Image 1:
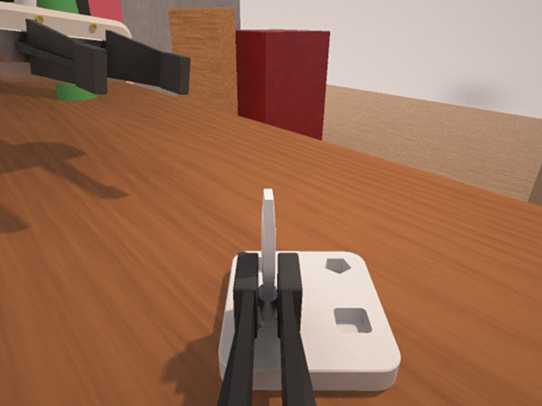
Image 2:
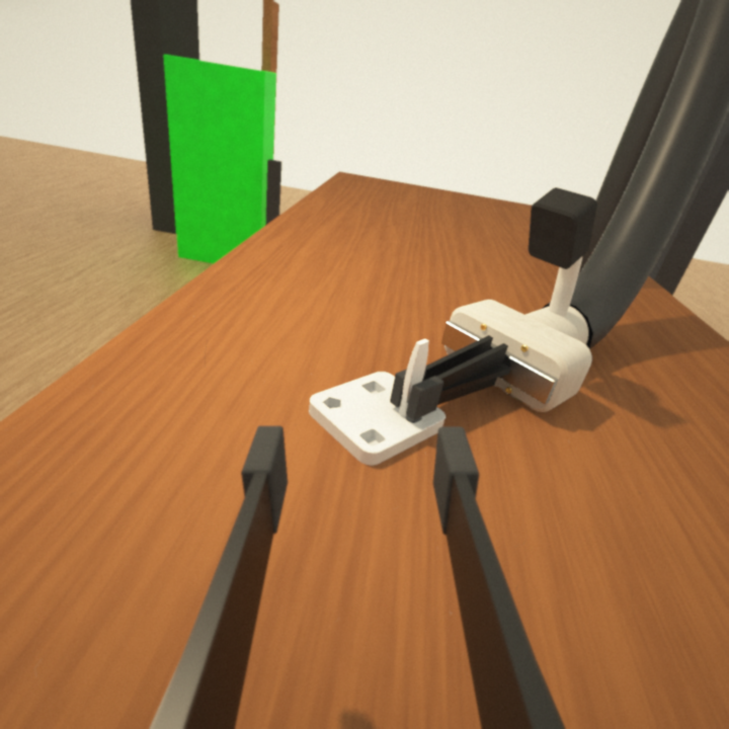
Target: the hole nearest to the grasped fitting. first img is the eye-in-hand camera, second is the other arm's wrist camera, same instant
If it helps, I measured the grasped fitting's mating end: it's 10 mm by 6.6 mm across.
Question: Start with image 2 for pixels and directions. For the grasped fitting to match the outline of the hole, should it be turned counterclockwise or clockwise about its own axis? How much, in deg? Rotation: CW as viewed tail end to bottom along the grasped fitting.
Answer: 3.7° clockwise
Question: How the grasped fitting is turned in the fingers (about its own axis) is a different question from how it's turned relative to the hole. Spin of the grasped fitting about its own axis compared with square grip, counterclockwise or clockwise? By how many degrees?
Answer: 3.7° counterclockwise
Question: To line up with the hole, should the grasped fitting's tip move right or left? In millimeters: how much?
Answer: 5.3 mm right
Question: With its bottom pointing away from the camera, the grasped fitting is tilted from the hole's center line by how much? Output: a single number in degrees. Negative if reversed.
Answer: 0.0
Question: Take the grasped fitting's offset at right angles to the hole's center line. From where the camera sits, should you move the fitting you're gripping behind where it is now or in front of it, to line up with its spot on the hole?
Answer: In front
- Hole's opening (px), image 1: [253, 319]
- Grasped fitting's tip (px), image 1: [267, 312]
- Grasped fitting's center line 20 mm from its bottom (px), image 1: [268, 269]
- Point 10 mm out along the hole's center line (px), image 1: [252, 298]
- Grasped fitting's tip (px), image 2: [406, 411]
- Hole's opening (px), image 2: [413, 417]
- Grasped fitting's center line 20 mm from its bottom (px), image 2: [412, 384]
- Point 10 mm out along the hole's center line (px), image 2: [416, 404]
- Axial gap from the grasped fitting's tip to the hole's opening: 1.6 mm
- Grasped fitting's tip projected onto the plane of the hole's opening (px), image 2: [405, 414]
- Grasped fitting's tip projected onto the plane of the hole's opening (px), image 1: [267, 316]
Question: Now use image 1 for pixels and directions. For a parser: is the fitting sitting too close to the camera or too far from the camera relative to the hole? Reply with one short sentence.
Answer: It is too far from the camera.
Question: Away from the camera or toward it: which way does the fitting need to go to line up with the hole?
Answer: toward
